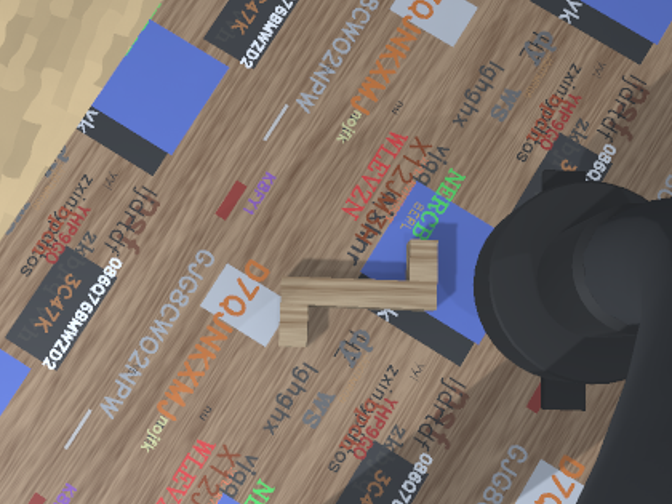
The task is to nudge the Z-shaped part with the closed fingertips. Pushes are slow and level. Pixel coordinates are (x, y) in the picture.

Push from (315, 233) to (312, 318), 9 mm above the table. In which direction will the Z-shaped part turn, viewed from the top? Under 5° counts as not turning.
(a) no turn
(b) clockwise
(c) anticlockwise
c

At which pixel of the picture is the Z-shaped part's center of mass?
(358, 294)

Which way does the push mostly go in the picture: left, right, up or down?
down
